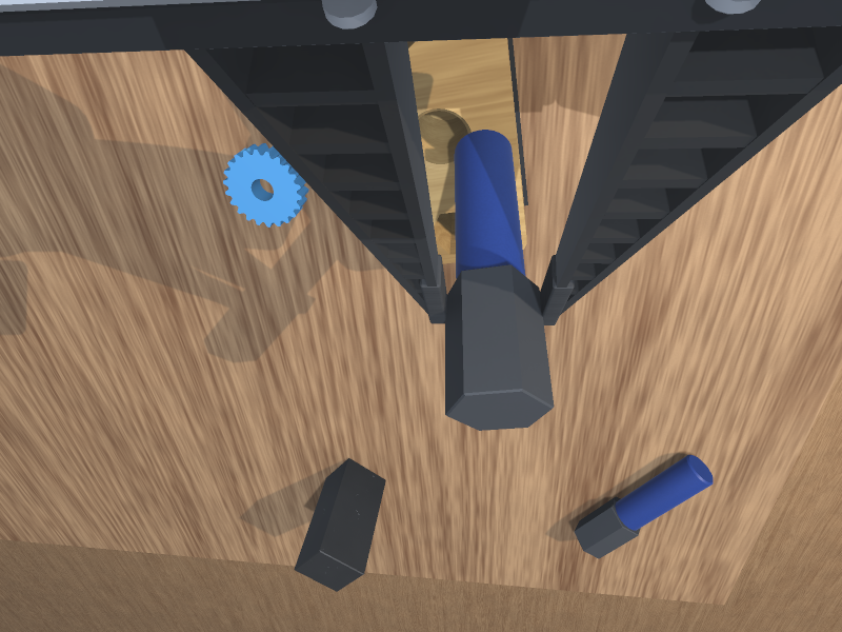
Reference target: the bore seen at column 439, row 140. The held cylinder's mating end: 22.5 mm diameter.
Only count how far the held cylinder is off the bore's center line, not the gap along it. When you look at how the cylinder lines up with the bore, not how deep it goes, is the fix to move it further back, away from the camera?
No

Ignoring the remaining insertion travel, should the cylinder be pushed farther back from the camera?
No.

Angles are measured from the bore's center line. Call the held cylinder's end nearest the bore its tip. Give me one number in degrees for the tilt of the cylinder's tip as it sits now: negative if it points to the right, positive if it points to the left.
+3°

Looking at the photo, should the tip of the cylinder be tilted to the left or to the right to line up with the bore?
To the right.

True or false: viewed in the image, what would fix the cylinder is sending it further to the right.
False

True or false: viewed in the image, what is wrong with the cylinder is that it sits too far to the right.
True

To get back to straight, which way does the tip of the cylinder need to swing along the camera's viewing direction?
Away from the camera
